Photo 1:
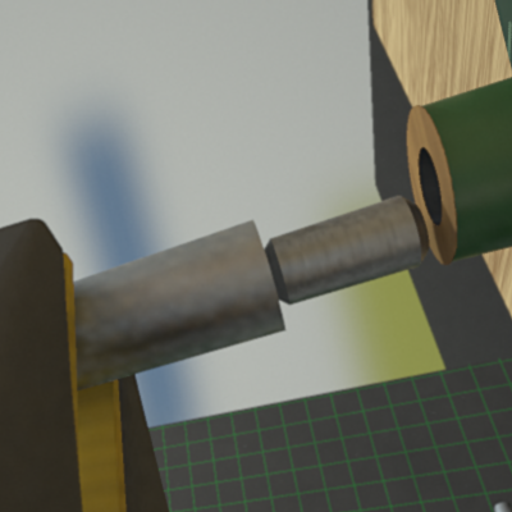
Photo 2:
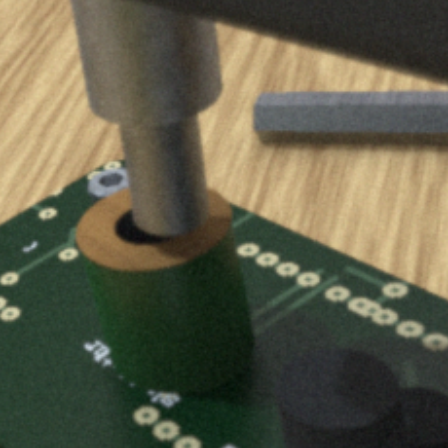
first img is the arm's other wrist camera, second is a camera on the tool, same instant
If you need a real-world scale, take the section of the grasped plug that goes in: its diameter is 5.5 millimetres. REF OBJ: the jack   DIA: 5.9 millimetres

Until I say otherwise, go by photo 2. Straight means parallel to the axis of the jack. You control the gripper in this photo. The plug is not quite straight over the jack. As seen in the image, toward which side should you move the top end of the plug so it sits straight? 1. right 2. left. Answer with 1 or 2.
2
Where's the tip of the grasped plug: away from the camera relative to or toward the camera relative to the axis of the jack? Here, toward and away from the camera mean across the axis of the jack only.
toward
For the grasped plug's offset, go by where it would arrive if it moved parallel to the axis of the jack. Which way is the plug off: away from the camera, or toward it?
toward
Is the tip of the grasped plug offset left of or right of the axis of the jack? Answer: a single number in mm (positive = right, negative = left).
1.5
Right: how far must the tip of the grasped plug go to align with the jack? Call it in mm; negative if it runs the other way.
-1.5
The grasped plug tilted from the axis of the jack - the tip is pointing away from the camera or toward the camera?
away
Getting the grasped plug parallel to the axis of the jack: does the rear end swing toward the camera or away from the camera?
away
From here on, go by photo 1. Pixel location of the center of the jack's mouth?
(430, 186)
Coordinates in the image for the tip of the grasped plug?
(419, 227)
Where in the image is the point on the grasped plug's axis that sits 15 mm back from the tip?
(219, 291)
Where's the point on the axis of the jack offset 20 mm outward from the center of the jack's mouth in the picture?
(165, 261)
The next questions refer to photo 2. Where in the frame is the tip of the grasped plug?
(172, 222)
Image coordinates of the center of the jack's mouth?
(152, 223)
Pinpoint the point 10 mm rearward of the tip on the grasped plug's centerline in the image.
(156, 105)
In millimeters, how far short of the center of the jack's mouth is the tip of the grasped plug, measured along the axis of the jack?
1.3 mm
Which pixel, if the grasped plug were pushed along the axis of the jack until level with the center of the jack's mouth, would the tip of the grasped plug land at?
(175, 236)
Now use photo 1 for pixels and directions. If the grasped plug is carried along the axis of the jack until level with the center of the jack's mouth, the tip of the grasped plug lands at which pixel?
(438, 222)
